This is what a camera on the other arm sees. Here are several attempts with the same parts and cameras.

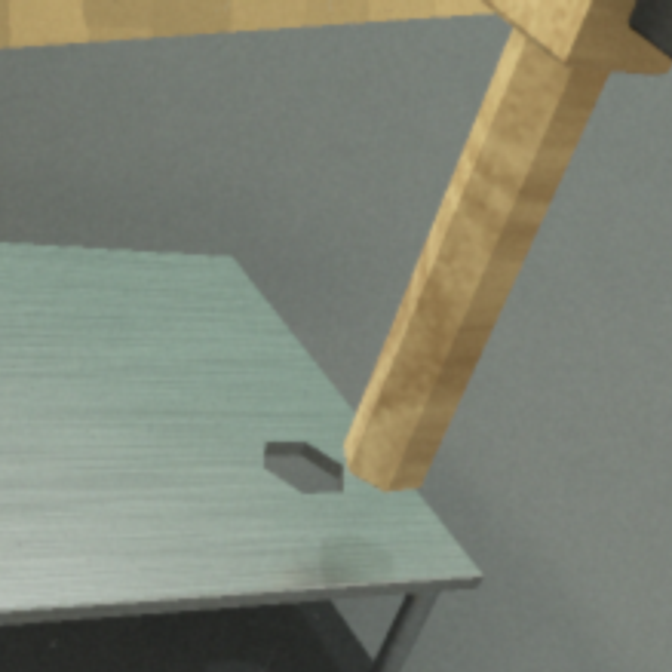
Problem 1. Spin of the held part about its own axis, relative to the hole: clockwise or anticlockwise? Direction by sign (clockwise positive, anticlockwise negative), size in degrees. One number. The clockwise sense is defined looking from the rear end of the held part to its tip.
-6
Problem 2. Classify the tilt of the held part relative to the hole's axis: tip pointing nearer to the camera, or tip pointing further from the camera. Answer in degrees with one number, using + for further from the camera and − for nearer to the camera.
0
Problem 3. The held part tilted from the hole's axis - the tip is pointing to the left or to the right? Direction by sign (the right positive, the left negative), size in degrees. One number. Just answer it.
0

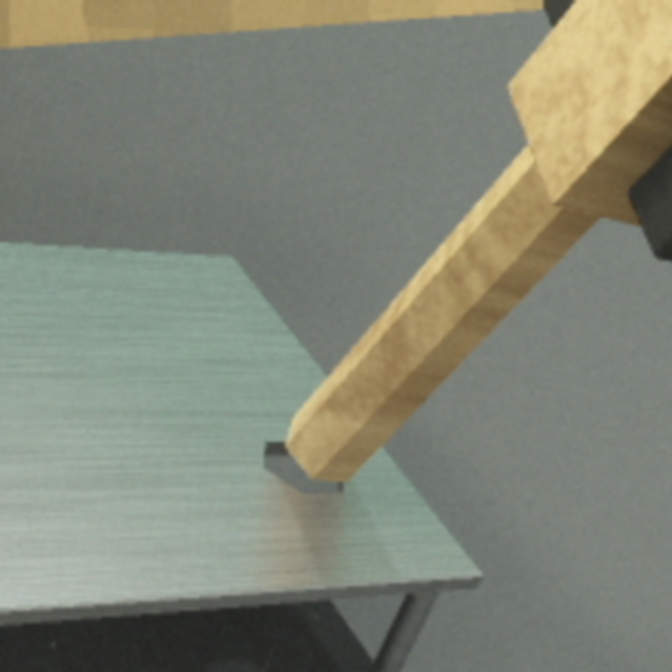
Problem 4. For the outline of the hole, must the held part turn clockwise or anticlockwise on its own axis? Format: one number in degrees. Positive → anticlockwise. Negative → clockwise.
3
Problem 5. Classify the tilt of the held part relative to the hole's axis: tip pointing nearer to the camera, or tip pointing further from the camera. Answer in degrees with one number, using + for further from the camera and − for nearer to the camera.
13
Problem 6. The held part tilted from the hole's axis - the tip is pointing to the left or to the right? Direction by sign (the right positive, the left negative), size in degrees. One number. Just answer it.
-16

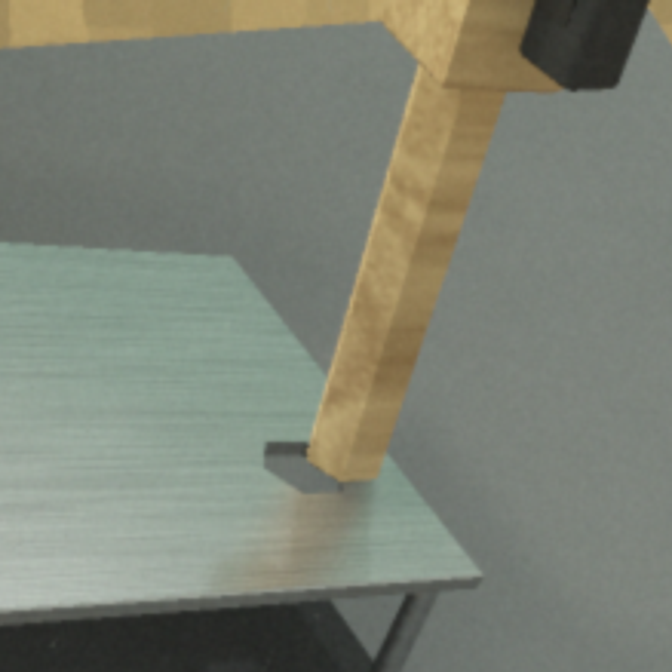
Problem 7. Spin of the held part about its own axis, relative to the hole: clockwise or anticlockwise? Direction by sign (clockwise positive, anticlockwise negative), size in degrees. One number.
2
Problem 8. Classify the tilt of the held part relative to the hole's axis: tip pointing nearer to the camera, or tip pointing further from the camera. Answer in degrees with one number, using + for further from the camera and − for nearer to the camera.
4
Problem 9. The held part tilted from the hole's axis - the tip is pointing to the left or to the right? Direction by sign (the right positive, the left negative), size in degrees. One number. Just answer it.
4
